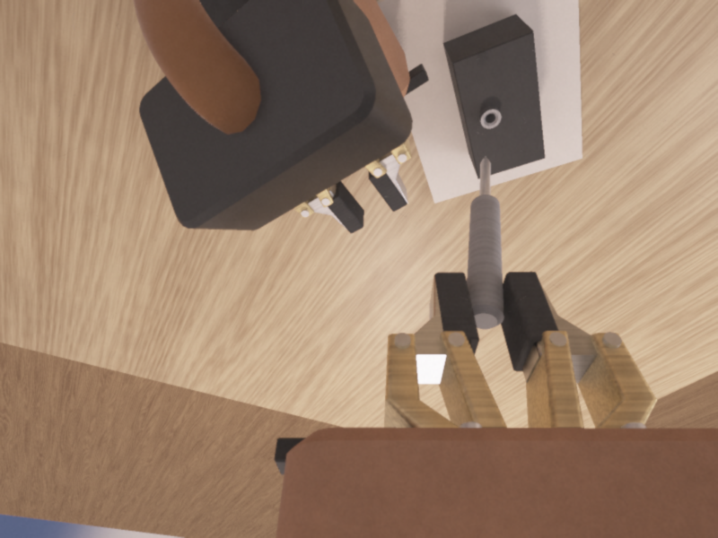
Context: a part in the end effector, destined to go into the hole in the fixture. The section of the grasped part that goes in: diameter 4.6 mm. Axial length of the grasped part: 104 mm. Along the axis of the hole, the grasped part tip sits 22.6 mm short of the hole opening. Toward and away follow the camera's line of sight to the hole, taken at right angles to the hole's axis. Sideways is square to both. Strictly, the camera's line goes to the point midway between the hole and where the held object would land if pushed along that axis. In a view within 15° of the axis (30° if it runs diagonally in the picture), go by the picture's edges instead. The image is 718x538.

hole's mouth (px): (490, 119)
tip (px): (485, 156)
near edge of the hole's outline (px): (489, 114)
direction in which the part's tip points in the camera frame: [0.21, -0.69, 0.70]
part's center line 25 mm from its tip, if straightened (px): (497, 184)
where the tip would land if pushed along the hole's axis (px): (476, 135)
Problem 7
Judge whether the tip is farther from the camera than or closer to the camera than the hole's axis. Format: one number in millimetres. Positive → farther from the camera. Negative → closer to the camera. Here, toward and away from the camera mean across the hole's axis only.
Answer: 4
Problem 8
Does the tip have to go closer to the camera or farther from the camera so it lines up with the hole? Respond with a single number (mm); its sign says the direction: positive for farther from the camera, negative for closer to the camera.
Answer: -4
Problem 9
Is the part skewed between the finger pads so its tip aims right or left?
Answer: right
